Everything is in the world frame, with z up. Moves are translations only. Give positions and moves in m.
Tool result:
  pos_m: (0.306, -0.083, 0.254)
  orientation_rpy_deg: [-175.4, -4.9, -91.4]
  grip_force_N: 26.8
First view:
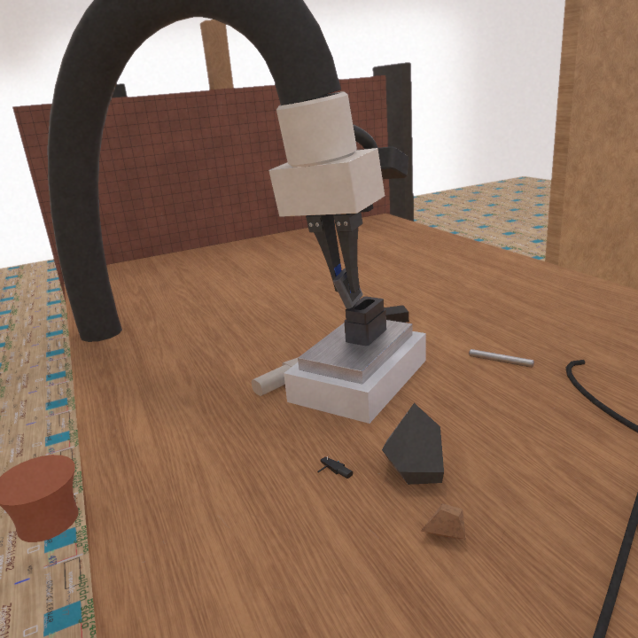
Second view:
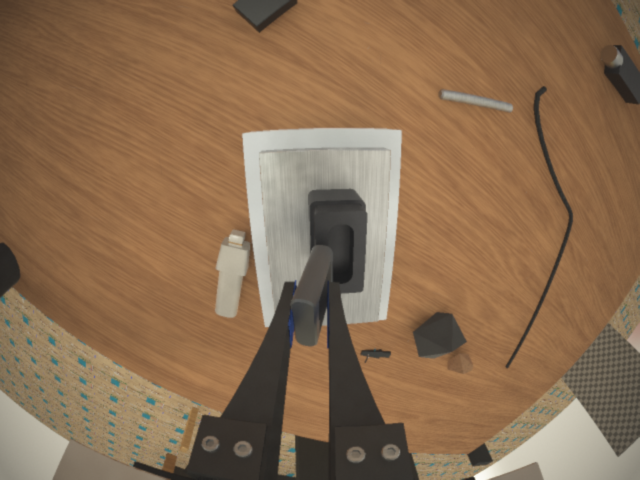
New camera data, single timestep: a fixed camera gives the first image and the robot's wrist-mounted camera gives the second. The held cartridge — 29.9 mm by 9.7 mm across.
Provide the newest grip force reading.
26.8 N

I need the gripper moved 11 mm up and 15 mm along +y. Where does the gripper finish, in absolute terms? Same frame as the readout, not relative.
(0.306, -0.068, 0.265)
